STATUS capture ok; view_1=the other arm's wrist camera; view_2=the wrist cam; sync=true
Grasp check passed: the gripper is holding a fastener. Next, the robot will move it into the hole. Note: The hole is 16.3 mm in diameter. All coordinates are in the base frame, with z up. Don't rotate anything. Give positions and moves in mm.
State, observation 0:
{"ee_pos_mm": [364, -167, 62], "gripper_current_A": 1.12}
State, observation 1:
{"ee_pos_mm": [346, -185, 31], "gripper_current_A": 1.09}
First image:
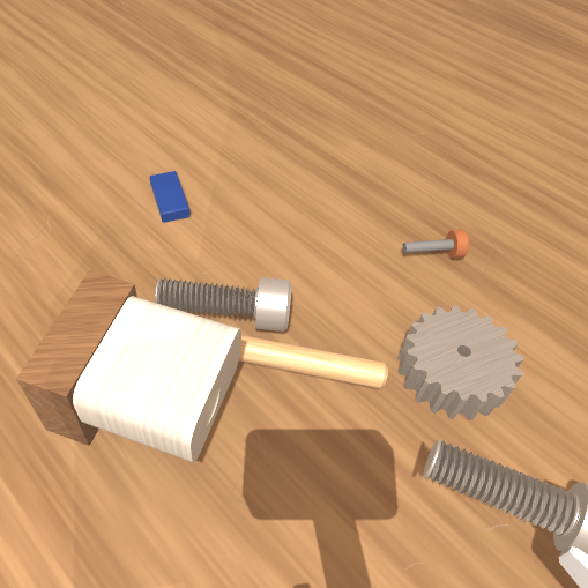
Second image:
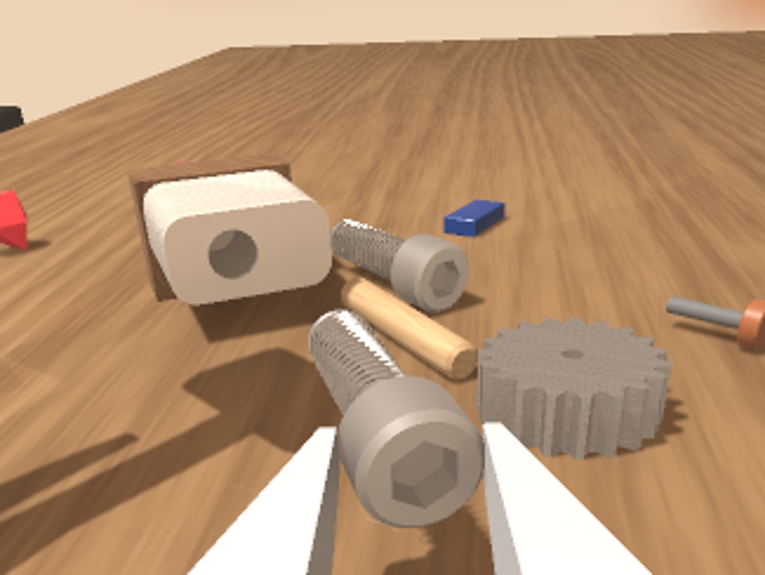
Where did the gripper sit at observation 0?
[364, -167, 62]
